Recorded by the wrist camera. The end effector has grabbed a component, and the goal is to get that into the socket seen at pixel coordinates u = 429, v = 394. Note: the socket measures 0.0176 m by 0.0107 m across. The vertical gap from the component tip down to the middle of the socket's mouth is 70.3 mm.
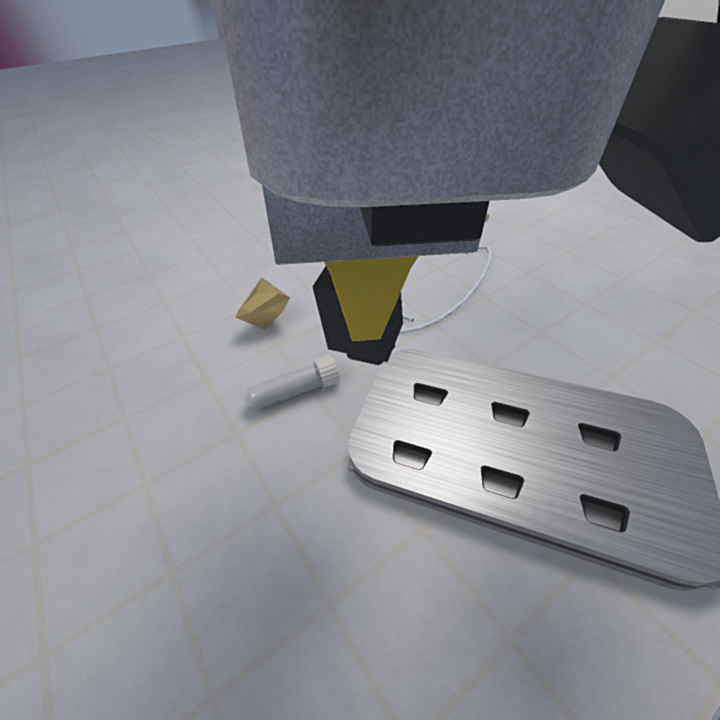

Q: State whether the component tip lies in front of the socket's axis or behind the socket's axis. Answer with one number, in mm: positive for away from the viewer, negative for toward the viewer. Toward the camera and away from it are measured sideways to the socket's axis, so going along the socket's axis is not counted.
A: -38
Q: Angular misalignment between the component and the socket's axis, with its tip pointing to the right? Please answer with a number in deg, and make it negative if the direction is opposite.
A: 3
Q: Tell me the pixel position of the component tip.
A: (368, 351)
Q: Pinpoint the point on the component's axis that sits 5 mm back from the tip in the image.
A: (367, 342)
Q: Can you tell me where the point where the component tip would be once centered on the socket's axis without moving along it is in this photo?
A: (444, 288)
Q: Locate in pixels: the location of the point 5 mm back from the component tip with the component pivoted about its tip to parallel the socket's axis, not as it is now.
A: (368, 341)
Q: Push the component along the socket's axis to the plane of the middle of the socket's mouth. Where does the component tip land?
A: (372, 452)
